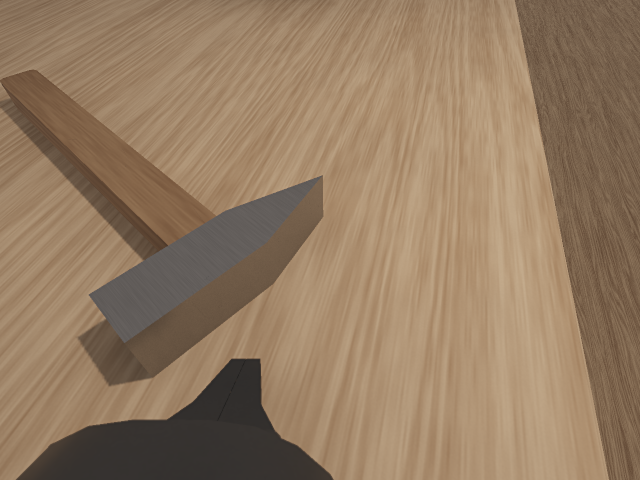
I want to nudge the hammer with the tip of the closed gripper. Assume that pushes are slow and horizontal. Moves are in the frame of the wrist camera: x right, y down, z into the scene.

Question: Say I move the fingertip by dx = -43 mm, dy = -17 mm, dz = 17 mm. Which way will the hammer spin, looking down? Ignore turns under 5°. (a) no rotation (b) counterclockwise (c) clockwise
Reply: c

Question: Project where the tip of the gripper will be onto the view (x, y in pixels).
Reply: [147, 318]

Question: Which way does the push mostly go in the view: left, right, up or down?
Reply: left

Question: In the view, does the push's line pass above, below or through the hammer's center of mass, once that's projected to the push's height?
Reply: Below it
